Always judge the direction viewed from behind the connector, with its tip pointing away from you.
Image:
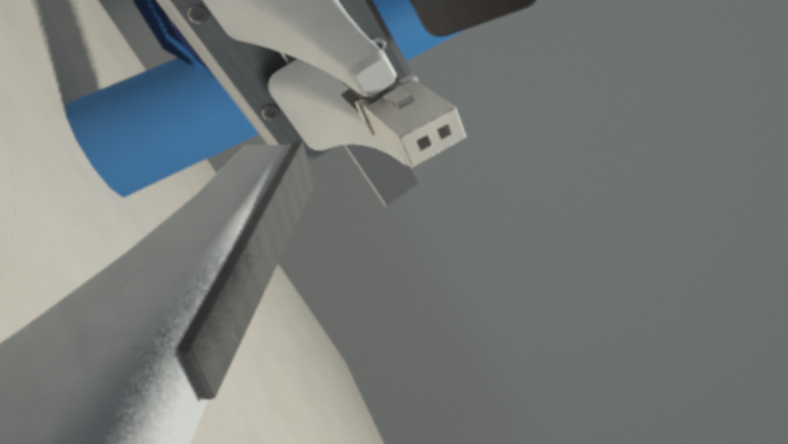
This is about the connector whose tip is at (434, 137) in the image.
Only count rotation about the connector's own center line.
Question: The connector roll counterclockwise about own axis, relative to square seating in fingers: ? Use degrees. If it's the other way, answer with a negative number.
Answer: 7

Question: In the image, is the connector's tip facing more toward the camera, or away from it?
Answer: toward

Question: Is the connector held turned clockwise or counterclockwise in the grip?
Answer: counterclockwise
